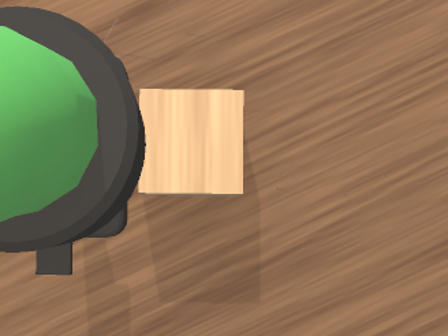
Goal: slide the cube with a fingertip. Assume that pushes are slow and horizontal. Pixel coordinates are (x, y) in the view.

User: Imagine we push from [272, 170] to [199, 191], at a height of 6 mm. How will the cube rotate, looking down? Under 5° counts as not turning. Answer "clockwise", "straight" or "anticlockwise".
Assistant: clockwise
